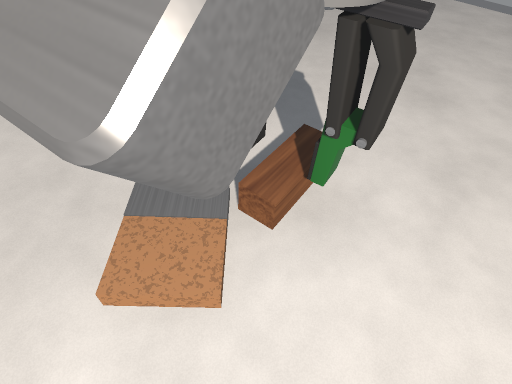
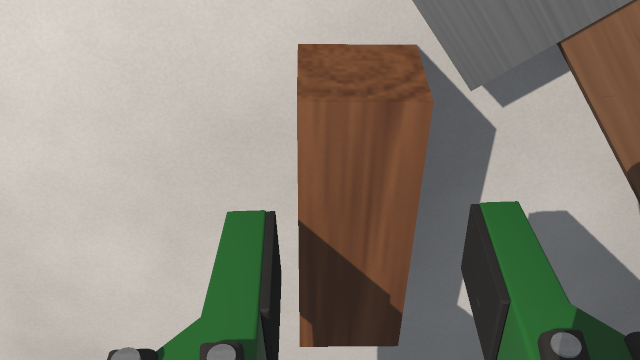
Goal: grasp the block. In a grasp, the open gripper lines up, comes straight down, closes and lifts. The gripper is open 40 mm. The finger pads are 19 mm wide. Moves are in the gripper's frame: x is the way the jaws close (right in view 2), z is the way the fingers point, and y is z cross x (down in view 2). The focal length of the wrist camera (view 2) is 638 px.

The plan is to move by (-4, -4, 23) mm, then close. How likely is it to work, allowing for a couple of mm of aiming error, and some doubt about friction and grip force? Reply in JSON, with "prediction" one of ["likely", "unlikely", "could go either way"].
{"prediction": "likely"}
